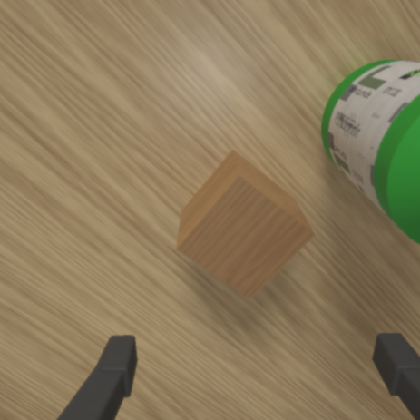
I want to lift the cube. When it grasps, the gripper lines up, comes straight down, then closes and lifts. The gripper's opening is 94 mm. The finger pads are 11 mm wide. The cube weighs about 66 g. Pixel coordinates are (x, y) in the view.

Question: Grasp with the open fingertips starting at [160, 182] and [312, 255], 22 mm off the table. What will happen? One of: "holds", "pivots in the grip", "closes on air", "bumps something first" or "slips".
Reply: holds
